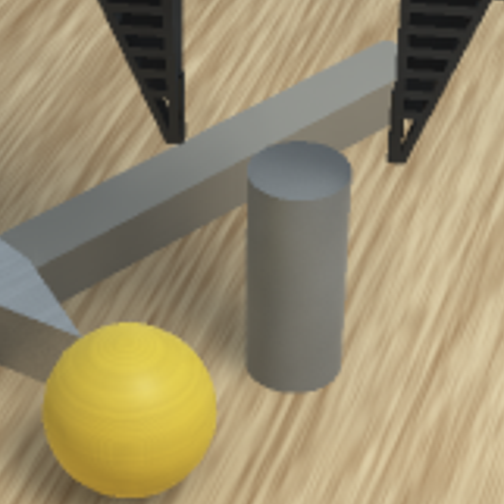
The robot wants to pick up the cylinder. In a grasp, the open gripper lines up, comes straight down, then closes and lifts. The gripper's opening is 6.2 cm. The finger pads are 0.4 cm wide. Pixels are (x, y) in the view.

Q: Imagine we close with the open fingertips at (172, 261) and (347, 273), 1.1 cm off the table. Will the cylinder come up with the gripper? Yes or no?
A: No
